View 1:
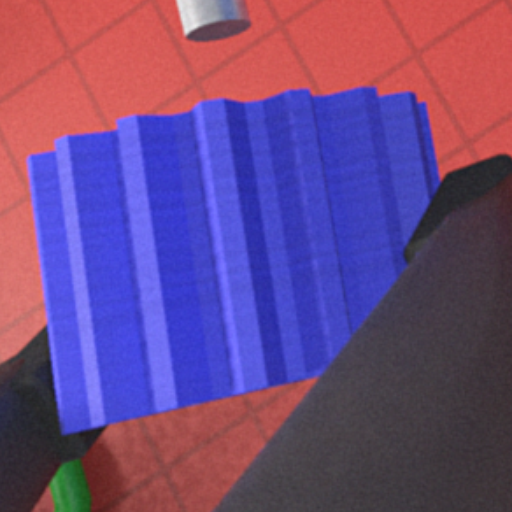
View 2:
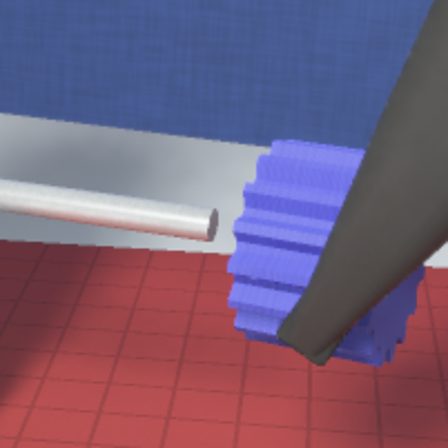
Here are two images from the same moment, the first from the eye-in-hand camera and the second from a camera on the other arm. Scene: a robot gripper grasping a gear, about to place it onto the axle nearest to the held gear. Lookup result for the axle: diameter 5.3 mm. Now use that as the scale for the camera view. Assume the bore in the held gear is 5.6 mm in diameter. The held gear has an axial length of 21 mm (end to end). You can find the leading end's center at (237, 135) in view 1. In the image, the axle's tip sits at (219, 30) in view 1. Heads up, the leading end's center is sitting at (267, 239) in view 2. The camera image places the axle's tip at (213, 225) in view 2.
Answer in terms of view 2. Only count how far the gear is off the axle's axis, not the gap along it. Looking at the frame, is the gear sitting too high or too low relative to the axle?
Too low
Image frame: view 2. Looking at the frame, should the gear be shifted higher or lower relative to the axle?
Higher
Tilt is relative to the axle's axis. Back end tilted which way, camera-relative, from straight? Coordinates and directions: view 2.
Toward the camera.
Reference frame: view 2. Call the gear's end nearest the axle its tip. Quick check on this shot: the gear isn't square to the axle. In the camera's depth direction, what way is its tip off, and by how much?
Away from the camera, 5.0°
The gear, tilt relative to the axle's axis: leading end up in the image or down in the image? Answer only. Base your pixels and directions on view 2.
Up
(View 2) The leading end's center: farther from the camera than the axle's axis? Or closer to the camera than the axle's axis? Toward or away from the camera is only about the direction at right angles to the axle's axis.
Closer
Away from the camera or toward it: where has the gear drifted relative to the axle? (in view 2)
Toward it
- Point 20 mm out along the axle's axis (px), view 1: (275, 256)
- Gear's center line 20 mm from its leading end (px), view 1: (274, 373)
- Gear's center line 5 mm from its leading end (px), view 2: (298, 244)
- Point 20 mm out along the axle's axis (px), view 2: (339, 243)
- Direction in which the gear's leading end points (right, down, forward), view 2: [-0.88, -0.17, 0.44]
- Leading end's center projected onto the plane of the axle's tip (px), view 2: (210, 231)
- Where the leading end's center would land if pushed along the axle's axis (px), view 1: (212, 35)
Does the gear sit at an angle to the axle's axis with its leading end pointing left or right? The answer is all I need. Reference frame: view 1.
Right
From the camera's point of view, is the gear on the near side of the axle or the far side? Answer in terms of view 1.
The far side.
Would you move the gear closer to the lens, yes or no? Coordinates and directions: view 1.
Yes
